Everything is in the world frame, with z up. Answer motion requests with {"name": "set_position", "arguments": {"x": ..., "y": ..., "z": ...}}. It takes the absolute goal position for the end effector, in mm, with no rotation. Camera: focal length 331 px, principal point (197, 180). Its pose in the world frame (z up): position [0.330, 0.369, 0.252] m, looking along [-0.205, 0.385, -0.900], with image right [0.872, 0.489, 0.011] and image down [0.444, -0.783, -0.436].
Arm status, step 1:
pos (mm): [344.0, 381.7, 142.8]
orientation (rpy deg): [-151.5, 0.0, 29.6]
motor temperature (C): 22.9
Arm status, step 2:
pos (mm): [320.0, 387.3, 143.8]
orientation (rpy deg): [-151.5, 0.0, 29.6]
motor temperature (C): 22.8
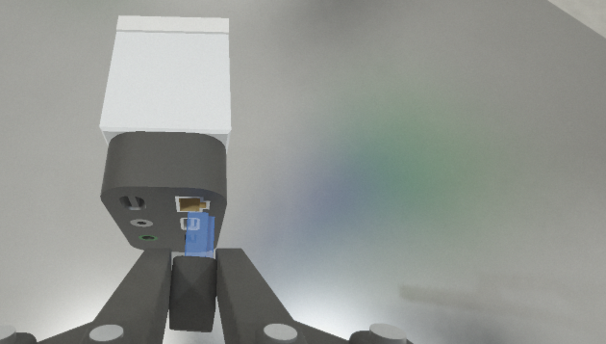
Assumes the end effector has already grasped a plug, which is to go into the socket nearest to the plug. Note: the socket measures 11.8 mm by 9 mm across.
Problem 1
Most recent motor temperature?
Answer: 22.8 C
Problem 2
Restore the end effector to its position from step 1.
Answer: {"name": "set_position", "arguments": {"x": 344.0, "y": 381.7, "z": 142.8}}
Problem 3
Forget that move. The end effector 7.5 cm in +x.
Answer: {"name": "set_position", "arguments": {"x": 395.0, "y": 387.3, "z": 143.8}}
